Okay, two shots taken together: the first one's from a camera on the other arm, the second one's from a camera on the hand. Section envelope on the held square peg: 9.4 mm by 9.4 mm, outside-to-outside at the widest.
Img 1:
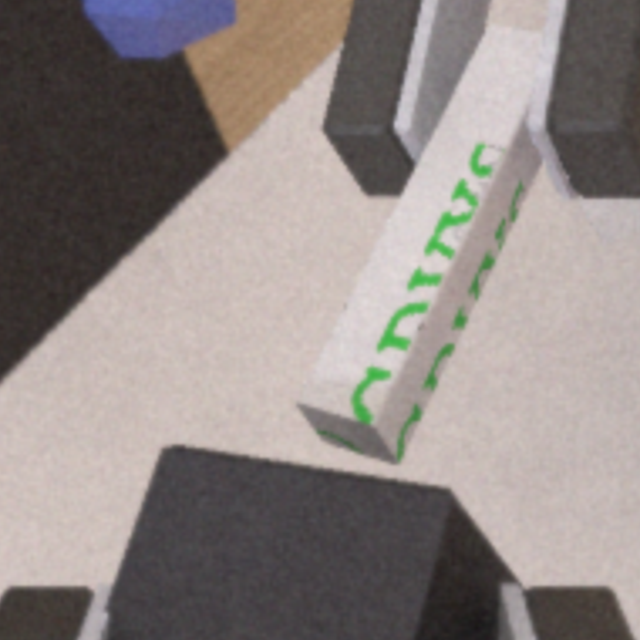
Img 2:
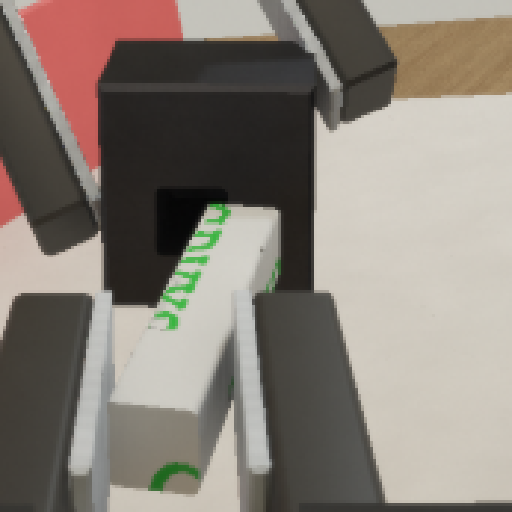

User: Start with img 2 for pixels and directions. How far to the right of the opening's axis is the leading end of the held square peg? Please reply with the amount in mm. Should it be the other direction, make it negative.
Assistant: 7.1

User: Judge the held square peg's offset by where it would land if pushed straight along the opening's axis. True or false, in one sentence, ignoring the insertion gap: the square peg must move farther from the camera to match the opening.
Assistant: True, it must move farther from the camera.

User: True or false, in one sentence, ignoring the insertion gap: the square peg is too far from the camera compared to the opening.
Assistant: False, it is not too far from the camera.

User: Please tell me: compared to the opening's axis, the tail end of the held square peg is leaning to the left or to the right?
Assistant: Left

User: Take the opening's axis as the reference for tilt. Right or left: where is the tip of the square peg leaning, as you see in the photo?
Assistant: right

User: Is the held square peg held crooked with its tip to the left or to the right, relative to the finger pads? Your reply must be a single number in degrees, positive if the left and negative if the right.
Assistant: -13

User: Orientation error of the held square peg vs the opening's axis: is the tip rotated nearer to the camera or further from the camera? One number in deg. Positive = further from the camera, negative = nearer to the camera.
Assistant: -4

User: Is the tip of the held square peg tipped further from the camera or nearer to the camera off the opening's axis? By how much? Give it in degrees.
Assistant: 4° nearer
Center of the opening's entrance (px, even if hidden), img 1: [392, 541]
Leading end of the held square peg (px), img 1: [347, 434]
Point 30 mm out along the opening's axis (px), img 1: [469, 271]
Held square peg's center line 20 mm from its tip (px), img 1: [428, 270]
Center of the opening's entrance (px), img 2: [191, 222]
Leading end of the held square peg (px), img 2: [243, 240]
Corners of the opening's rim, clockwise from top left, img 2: [154, 187], [228, 188], [228, 256], [155, 255]
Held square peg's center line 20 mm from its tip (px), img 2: [212, 312]
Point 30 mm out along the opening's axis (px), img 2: [173, 316]
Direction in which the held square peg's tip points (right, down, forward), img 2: [0.24, -0.31, 0.92]
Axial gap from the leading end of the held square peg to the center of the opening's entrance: 9.7 mm
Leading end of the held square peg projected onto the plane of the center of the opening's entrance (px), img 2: [246, 213]
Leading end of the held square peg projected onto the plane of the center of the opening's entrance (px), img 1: [319, 524]

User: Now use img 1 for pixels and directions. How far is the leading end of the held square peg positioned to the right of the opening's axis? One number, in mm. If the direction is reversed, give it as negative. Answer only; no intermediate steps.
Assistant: -7.2

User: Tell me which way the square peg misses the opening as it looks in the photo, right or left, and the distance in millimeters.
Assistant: Left, 7.2 millimeters
